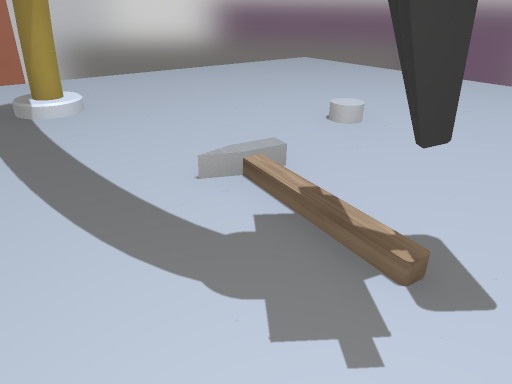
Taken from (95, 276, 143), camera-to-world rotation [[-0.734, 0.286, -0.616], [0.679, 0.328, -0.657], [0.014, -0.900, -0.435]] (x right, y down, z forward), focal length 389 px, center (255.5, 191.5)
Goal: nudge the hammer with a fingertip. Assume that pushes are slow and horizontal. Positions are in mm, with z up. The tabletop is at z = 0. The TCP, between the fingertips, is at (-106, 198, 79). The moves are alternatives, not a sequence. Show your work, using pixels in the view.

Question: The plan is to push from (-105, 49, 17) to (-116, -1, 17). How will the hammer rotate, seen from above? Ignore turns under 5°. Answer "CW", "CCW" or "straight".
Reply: Center of mass: (255, 161)
Path: (244, 170) to (217, 151)
Looking along the push, its line passes 27 mm left of the center of mass.
Pushing on the left turns it clockwise.
Answer: CW

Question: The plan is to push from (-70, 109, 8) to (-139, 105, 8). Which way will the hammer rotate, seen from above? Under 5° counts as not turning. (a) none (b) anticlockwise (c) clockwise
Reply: Center of mass: (255, 161)
Path: (263, 221) to (322, 190)
Looking along the push, its line passes 76 mm right of the center of mass.
Pushing on the right turns it counterclockwise.
Answer: b

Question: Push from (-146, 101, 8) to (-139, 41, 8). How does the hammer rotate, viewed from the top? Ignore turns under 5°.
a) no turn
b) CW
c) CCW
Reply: Center of mass: (255, 161)
Path: (323, 187) to (266, 168)
Looking along the push, its line passes 1 mm right of the center of mass.
The fingertip meets that side 72° from head-on, so it slides along it, and the force ends up left of the center of mass.
That turns it clockwise.
Answer: b

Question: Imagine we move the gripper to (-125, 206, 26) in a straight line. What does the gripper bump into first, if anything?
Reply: Path of the gripper's tip: (433, 144) to (443, 224)
Height above the table: 79 mm to 26 mm
Nothing is in the way.
Answer: Nothing

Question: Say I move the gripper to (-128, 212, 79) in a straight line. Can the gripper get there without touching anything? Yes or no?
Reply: Path of the gripper's tip: (433, 144) to (478, 141)
Height above the table: 79 mm to 79 mm
Nothing is in the way.
Answer: Yes
